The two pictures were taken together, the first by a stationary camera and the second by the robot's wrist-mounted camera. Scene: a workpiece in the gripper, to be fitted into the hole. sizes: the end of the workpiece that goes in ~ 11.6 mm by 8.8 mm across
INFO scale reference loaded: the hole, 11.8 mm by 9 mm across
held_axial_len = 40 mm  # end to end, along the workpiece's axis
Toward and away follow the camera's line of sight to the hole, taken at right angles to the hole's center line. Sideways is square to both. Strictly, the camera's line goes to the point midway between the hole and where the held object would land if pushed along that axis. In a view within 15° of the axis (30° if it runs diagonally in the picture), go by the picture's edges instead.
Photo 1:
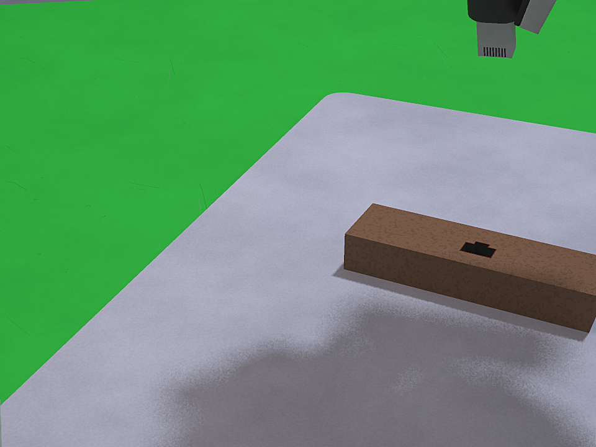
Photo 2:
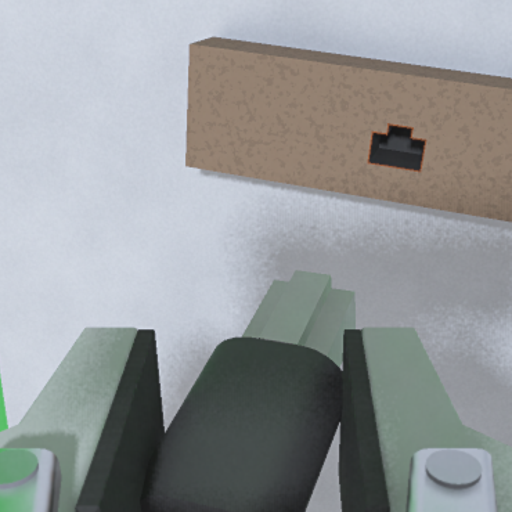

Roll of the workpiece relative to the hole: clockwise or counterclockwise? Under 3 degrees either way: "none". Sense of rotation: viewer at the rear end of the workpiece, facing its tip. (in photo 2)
Counterclockwise

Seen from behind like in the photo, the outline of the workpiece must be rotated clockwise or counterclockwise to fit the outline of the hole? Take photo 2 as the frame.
clockwise

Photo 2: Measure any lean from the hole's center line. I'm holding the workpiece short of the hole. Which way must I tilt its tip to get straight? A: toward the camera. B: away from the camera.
B

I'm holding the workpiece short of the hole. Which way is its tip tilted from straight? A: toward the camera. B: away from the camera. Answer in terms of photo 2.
A

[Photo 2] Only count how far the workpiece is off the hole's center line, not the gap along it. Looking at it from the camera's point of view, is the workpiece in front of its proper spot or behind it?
behind

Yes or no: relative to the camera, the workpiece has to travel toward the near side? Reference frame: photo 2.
Yes

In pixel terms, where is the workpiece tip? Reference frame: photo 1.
[497, 52]

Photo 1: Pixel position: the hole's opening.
[478, 250]

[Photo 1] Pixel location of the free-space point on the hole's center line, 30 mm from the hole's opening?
[485, 179]

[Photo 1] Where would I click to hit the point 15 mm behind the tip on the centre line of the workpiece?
[495, 14]

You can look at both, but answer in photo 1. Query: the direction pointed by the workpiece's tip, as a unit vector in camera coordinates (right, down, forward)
[0.15, 0.74, 0.66]

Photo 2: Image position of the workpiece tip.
[315, 303]

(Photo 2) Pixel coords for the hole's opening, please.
[396, 151]

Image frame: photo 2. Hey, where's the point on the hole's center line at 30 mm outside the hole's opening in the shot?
[375, 187]

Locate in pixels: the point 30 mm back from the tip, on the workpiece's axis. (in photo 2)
[237, 463]

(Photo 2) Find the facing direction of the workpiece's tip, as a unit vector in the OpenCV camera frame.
[0.32, -0.64, 0.70]

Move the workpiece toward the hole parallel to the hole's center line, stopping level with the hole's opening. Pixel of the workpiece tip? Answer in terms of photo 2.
[394, 164]

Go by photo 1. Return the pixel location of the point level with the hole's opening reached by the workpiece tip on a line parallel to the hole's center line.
[476, 253]

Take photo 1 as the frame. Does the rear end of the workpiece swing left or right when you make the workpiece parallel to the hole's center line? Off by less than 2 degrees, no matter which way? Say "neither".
Right

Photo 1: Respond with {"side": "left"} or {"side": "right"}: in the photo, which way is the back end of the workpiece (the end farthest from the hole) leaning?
{"side": "left"}
